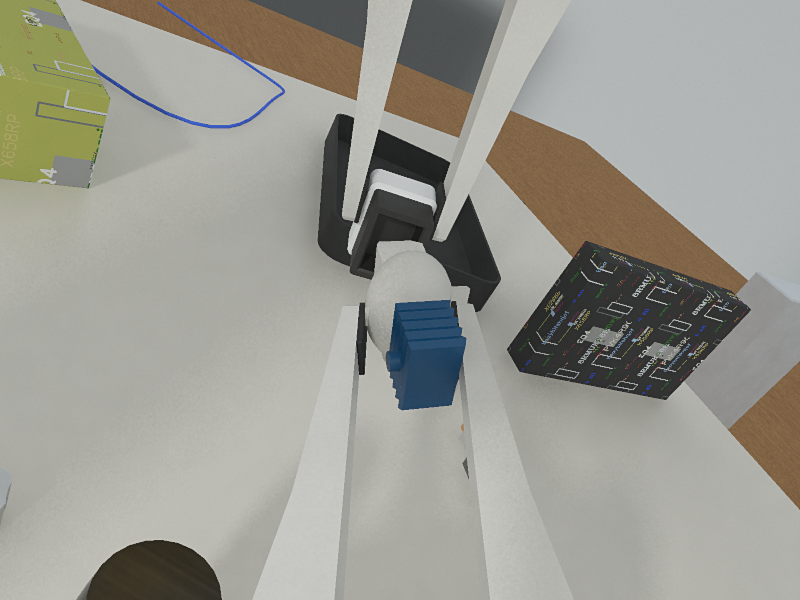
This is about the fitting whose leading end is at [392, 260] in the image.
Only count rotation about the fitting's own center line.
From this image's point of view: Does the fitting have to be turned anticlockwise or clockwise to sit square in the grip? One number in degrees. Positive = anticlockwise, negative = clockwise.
7
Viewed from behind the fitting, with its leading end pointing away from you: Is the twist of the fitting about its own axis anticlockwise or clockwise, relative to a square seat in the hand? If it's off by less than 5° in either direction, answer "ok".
clockwise
